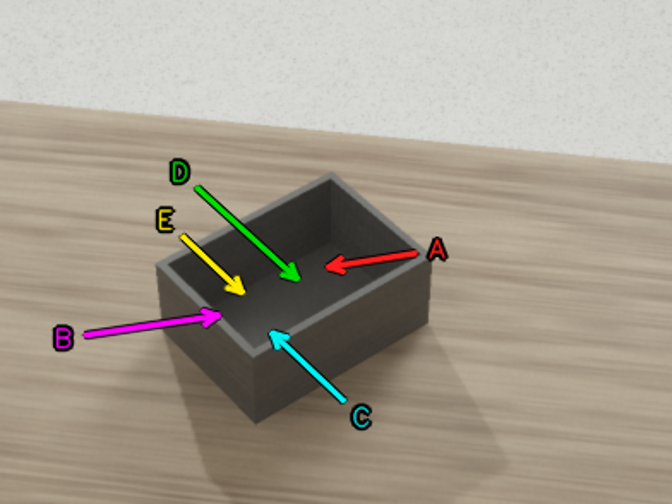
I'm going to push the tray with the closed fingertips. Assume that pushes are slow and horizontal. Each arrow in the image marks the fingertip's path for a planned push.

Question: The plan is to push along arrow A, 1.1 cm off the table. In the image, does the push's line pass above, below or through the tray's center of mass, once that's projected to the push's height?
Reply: Above it

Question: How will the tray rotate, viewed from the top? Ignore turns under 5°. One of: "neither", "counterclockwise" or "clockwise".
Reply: counterclockwise
